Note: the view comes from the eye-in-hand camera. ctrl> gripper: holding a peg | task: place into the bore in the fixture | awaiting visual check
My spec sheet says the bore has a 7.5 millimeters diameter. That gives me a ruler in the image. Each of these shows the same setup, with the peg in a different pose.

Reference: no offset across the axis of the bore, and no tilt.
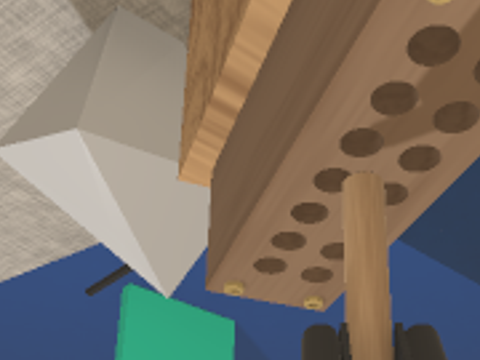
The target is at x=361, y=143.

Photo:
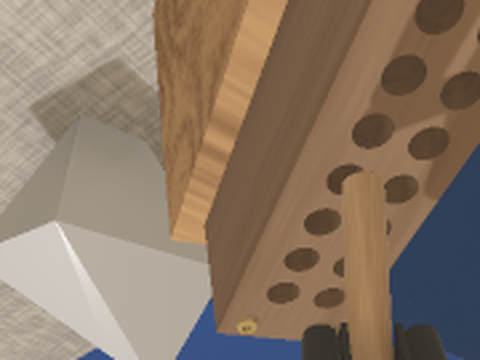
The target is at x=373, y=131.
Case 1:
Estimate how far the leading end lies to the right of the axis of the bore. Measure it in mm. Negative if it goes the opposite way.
-3.9

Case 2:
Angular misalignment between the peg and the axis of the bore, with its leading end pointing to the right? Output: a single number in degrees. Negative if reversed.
11

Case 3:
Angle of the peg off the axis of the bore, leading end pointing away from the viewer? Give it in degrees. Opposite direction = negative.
-7

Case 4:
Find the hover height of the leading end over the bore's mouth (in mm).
10.5 mm

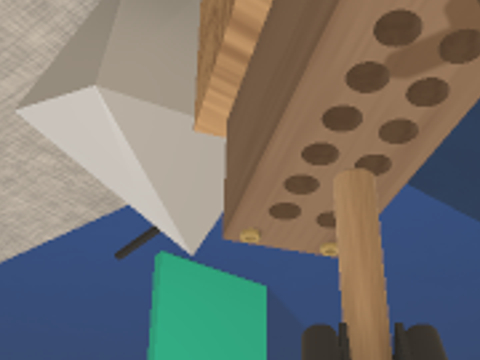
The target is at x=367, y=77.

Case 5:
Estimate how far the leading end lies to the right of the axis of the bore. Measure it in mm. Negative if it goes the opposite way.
-2.9

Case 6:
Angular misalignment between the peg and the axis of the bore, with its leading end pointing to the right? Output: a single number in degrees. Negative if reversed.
-3

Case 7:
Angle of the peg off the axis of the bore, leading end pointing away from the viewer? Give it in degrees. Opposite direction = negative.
0

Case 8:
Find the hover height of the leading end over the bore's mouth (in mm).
17.5 mm

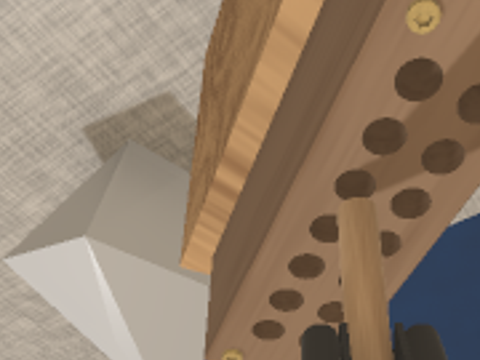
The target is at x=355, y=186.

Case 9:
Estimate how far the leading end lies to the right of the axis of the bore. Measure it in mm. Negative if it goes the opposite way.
0.0

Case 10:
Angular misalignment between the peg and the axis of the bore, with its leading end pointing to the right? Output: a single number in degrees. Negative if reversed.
0

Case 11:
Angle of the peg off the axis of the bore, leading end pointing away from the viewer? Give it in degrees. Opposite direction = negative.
0

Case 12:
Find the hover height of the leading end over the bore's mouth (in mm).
5.8 mm

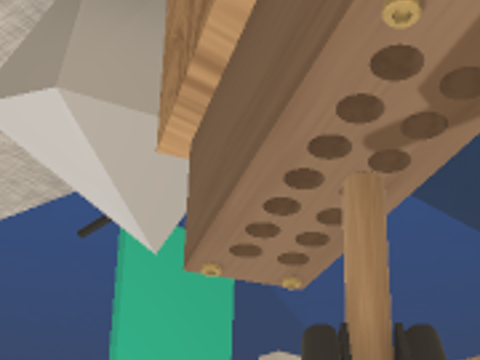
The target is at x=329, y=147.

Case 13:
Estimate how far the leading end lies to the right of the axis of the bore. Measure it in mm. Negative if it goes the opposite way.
5.4

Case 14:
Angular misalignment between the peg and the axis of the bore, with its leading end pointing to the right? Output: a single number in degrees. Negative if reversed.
-1

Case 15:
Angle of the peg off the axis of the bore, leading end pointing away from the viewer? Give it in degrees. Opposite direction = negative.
6

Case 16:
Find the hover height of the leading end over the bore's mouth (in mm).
6.1 mm

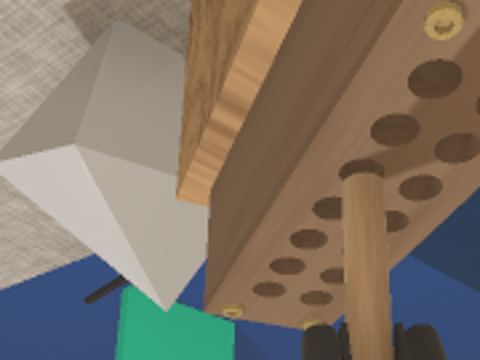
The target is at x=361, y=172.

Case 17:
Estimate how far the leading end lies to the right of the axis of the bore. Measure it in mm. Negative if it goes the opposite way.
0.2

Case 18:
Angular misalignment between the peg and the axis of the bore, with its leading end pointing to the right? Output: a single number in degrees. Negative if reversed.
0

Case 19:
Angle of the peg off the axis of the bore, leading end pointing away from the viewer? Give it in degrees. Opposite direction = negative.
0

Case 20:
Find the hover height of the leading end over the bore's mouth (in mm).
1.7 mm
